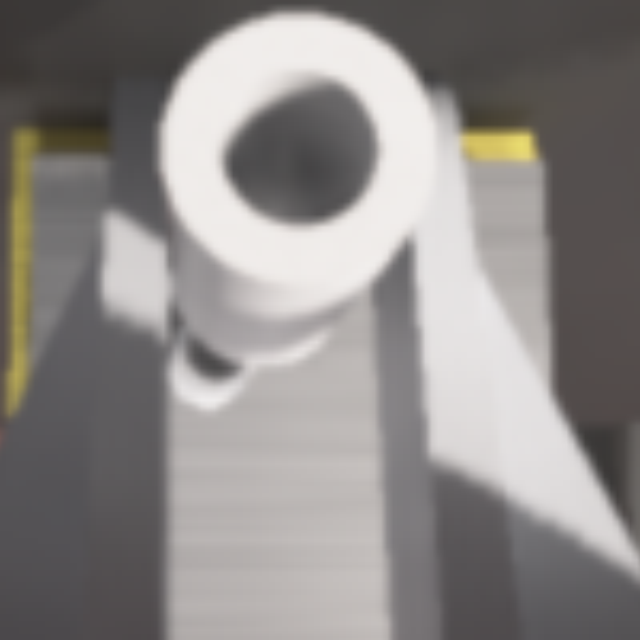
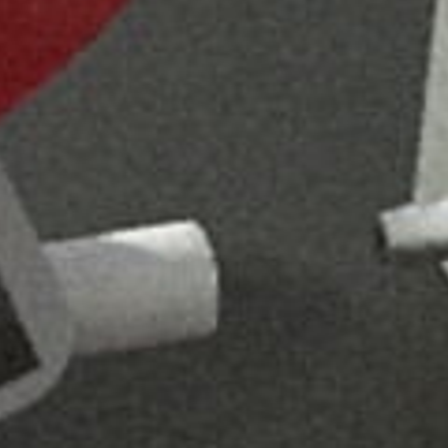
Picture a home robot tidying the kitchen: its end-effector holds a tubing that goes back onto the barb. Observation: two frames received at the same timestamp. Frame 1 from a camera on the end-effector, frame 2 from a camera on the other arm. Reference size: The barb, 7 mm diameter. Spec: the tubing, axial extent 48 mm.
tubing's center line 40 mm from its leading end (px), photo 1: [290, 180]
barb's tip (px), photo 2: [379, 240]
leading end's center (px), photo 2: [200, 279]
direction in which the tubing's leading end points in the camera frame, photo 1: [0.00, 0.30, 0.95]
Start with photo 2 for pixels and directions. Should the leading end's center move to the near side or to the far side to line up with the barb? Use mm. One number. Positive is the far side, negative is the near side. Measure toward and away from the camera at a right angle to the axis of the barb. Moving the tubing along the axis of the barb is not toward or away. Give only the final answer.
-3.6
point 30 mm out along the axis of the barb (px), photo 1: [241, 306]
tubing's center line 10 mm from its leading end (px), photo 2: [113, 292]
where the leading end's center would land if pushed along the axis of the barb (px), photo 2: [370, 255]
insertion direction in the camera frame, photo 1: [-0.04, 0.31, 0.95]
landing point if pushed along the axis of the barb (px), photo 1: [242, 310]
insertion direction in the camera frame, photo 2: [0.98, -0.14, 0.16]
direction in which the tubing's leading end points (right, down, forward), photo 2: [0.97, -0.16, 0.20]
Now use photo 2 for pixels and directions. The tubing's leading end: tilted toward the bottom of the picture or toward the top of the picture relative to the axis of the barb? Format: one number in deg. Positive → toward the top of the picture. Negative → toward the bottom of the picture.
1
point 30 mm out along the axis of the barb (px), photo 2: [116, 276]
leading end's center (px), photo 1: [261, 278]
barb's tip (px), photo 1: [217, 349]
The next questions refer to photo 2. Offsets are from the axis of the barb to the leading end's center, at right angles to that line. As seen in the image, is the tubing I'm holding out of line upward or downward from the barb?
downward
